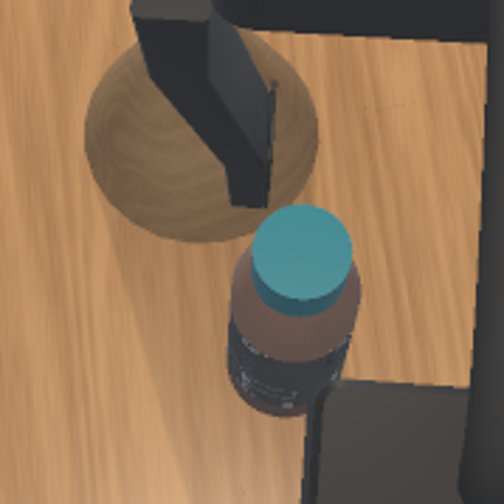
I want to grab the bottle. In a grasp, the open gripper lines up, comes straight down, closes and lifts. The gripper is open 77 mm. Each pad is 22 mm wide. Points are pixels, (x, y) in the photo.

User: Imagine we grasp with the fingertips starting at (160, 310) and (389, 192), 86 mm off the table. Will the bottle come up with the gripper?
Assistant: Yes
